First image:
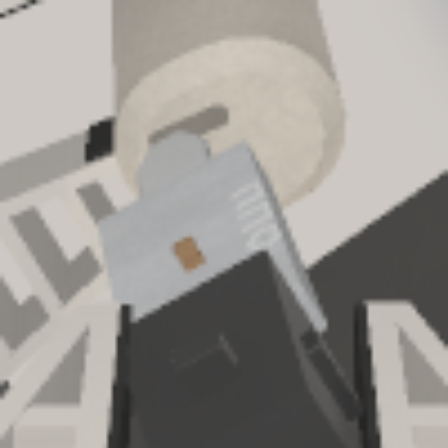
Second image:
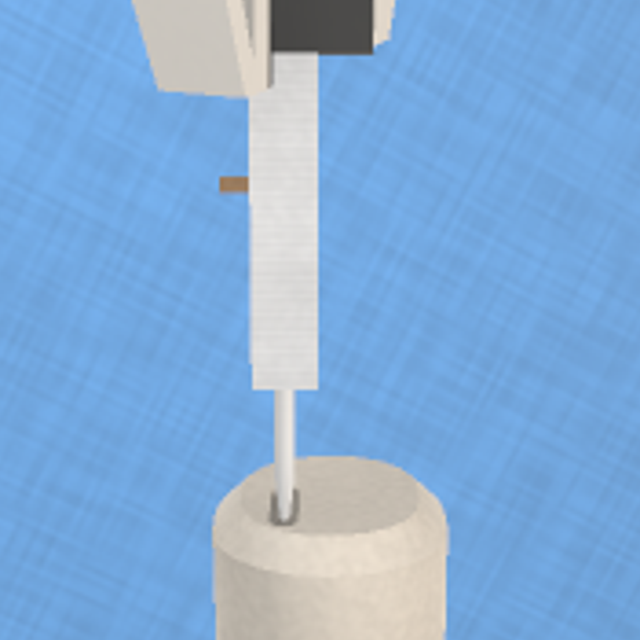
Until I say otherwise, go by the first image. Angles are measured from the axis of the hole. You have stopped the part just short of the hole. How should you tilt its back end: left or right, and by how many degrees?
Left, 6°

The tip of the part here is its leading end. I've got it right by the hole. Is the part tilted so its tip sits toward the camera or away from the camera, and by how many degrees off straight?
Tip away from the camera, 2°

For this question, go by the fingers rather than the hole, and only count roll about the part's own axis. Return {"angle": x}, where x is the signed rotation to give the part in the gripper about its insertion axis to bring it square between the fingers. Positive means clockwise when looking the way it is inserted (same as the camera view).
{"angle": 28}

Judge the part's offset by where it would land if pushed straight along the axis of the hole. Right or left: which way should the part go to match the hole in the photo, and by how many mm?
Right, 1.9 mm

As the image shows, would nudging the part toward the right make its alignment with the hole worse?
No

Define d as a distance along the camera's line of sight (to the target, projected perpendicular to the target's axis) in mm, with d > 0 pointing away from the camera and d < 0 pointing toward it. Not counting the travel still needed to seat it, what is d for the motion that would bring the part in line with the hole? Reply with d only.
-0.8

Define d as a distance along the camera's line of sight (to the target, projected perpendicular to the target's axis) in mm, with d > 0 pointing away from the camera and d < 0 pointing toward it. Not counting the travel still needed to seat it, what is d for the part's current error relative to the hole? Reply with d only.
0.8
